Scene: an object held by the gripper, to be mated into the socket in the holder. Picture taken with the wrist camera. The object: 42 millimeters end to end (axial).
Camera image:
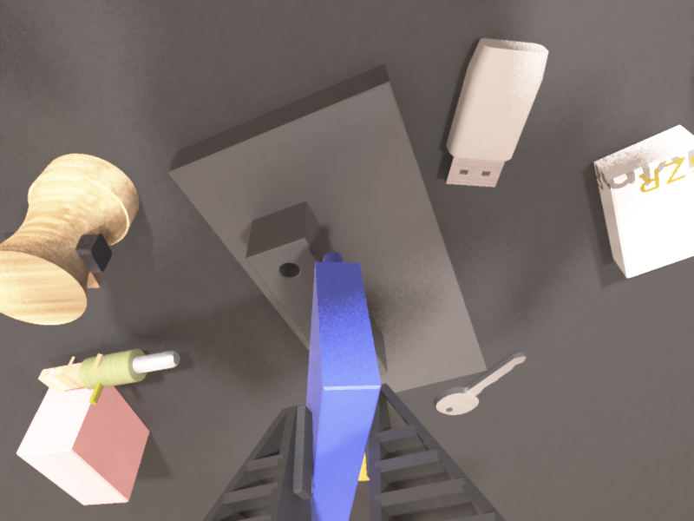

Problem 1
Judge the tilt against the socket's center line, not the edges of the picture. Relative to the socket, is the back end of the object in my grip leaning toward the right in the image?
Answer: Yes
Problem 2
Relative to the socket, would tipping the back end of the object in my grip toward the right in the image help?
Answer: No
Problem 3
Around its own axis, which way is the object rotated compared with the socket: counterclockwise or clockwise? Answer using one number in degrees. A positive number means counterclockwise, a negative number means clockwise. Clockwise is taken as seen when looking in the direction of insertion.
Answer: -28
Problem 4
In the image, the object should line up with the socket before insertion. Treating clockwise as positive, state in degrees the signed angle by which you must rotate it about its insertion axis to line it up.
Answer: -28°
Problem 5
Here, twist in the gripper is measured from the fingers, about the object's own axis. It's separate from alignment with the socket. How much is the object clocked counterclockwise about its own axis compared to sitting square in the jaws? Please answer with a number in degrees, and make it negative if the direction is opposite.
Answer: -27
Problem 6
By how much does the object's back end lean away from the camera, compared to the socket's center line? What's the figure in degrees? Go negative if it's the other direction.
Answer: -3
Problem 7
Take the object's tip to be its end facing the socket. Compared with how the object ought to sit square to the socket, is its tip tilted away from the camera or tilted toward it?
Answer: Away from the camera
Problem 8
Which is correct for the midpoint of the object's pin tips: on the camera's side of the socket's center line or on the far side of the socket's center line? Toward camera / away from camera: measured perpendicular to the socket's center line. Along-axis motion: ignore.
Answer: Camera's side
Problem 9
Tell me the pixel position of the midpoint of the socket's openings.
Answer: (326, 324)
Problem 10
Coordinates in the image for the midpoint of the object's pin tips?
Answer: (326, 322)
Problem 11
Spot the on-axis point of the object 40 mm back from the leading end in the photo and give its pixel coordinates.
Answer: (337, 462)
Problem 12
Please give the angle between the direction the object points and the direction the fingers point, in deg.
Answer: 4°
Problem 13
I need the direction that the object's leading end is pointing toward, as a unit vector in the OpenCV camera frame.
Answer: [-0.09, -0.65, 0.76]
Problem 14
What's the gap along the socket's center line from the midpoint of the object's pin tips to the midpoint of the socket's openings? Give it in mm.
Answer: 1.4 mm
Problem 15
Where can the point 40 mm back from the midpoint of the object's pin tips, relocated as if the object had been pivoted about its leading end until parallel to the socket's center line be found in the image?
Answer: (327, 466)
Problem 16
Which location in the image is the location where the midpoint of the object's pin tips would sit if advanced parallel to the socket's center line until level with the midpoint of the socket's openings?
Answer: (326, 318)
